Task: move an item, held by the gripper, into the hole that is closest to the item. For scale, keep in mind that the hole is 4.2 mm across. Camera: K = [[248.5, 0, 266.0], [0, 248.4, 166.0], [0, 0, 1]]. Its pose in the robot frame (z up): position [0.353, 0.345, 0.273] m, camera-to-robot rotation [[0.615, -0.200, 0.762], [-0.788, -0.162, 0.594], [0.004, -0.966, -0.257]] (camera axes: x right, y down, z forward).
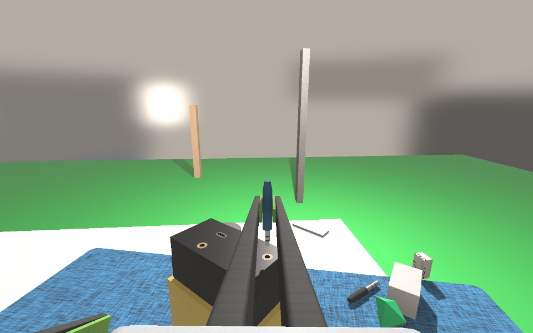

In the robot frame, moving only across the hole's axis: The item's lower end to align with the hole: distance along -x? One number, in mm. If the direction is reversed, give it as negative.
0
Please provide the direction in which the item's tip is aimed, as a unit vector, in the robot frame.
[0.00, 0.00, -1.00]
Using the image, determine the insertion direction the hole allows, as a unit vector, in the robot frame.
[0.00, 0.00, -1.00]
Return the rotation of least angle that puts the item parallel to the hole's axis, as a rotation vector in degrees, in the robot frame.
[0, 0, 0]
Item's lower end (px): (267, 245)
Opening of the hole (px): (267, 256)
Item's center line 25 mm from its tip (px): (267, 215)
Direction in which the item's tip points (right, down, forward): [0.00, 0.97, 0.26]
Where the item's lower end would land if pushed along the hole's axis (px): (267, 256)
